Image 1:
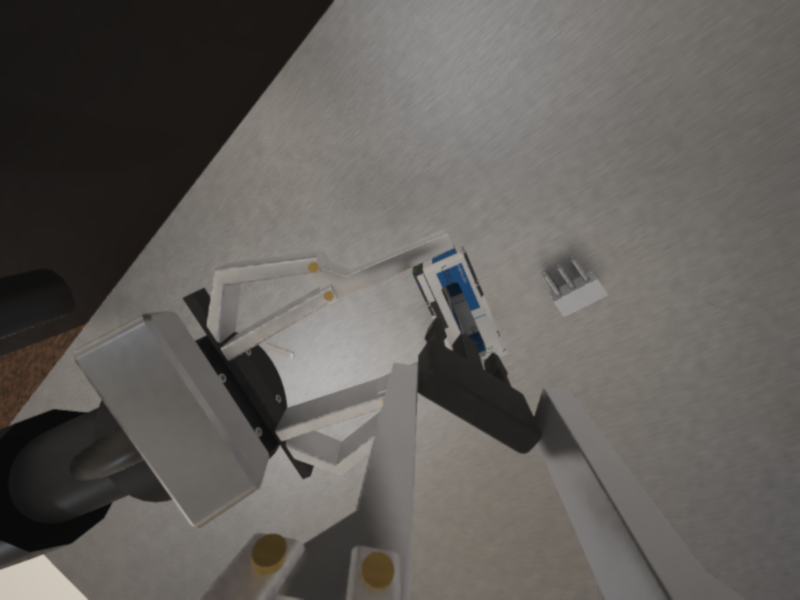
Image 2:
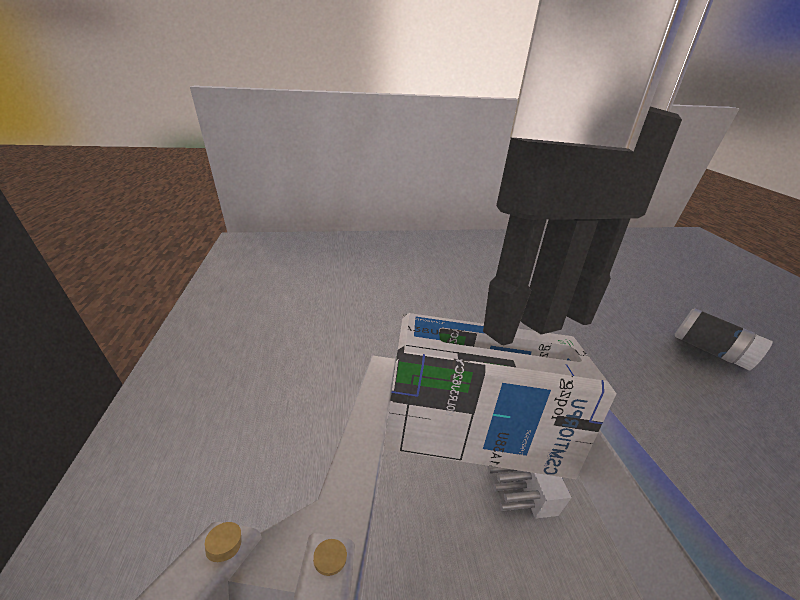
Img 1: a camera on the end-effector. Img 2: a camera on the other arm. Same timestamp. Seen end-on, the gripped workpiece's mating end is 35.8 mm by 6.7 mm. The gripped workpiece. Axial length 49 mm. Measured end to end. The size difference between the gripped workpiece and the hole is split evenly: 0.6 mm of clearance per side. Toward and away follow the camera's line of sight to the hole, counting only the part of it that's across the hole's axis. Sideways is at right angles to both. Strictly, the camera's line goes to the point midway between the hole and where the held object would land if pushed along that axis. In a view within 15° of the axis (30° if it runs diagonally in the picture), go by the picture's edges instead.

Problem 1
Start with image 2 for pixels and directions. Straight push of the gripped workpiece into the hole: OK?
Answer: Not yet. Twist the gripped workpiece 33 degrees clockwise, as seen from its back end. Move the gripped workpiece 6.2 mm left and 1.8 mm to the far side. Then guide it straight in.
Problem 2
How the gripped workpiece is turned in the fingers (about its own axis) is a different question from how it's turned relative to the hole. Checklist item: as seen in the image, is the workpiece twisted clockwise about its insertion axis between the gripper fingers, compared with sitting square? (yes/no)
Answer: Yes
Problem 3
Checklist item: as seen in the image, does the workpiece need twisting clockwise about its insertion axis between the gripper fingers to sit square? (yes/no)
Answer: No
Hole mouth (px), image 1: (465, 321)
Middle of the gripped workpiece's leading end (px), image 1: (463, 342)
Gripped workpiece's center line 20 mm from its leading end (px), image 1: (468, 365)
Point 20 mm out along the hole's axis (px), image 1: (470, 341)
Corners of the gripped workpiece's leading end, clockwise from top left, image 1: (435, 316), (499, 355), (489, 367), (427, 329)
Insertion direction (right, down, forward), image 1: [0.08, -0.31, 0.95]
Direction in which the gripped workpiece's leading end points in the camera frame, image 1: [0.09, -0.29, 0.95]
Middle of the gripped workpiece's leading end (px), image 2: (540, 326)
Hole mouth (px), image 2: (508, 344)
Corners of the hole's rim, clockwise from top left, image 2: (438, 326), (571, 346), (584, 362), (439, 341)
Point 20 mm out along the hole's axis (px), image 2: (528, 274)
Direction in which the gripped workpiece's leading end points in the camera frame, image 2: [-0.10, 0.91, 0.40]
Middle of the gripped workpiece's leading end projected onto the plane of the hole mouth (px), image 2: (531, 354)
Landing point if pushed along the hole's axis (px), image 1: (461, 334)
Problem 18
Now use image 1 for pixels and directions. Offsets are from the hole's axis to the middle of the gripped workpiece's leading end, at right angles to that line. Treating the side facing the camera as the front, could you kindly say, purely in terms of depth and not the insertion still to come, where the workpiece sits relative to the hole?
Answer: Behind it
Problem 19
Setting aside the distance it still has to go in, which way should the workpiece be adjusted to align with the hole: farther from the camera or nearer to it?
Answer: Nearer
